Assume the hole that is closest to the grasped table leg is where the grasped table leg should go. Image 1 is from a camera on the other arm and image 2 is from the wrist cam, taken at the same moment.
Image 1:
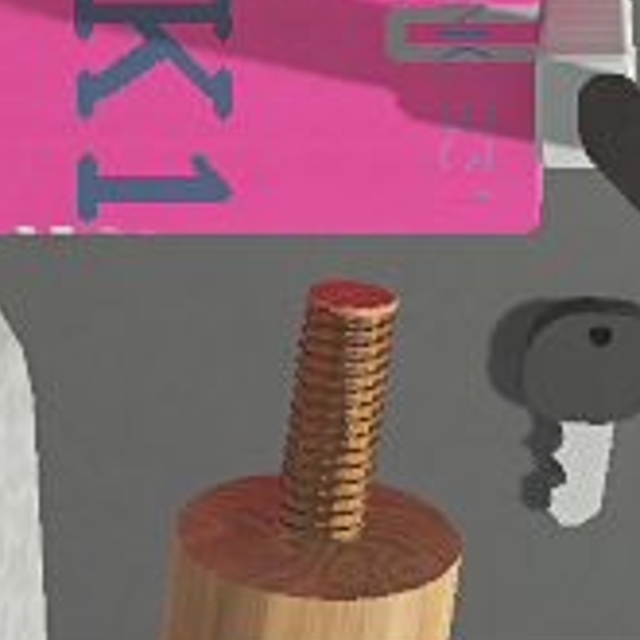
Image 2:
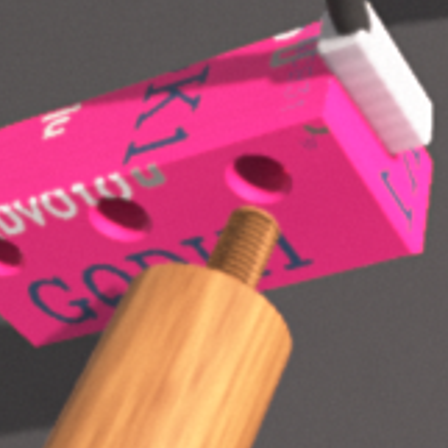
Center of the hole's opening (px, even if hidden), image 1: (348, 201)
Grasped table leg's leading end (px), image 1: (352, 294)
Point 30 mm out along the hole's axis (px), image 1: (351, 551)
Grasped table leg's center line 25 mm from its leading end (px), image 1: (311, 591)
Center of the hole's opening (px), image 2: (259, 178)
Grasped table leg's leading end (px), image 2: (255, 224)
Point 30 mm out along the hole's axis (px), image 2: (223, 332)
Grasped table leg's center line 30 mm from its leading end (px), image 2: (182, 379)
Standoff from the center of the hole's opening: 8 mm
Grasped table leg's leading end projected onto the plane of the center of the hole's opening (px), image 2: (264, 184)
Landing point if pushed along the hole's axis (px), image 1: (351, 196)
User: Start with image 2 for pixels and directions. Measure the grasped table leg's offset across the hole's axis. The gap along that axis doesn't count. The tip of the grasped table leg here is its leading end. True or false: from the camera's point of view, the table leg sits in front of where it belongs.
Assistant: False
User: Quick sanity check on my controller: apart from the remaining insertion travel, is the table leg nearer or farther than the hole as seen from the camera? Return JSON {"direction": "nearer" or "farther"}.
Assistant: {"direction": "farther"}
